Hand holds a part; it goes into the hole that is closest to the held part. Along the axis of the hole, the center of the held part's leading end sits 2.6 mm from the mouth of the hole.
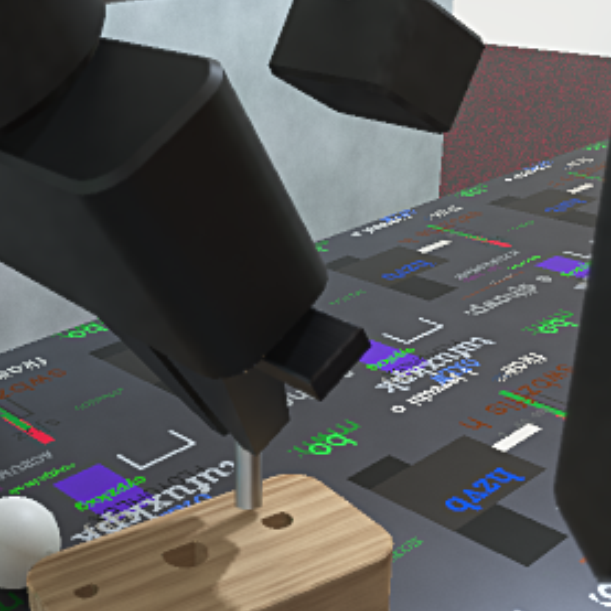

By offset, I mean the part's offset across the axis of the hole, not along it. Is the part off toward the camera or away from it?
away
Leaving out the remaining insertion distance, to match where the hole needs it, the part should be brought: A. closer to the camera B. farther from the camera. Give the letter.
A
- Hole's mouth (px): (276, 519)
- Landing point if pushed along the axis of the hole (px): (248, 513)
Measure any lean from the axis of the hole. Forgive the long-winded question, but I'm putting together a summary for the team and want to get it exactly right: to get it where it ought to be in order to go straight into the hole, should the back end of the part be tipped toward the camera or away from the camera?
Toward
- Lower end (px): (248, 505)
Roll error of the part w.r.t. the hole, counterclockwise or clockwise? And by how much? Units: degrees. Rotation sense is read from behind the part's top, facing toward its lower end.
Unclear from this view: probably between 18° clockwise and 15° counterclockwise. I'd look again from closer, or from another side.
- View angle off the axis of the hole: 56°
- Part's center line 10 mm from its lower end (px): (248, 469)
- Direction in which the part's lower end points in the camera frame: [0.02, 0.97, 0.23]
